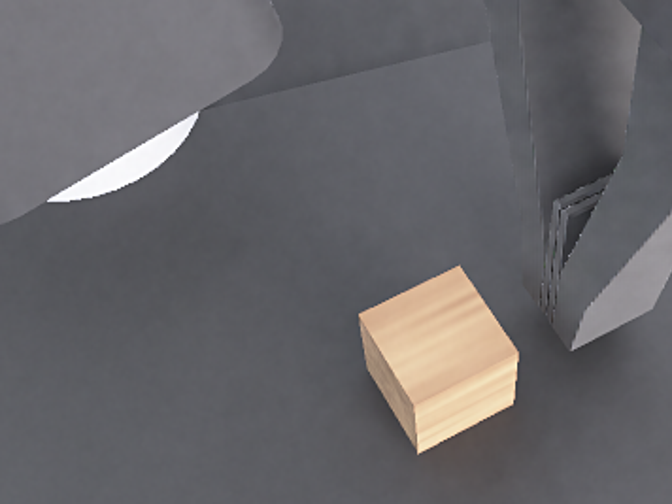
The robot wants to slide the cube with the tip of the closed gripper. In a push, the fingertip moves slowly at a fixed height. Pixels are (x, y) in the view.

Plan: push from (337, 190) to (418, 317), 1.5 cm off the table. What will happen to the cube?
It slides along with almost no turn.

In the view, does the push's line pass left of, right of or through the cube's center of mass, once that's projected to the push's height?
Through it
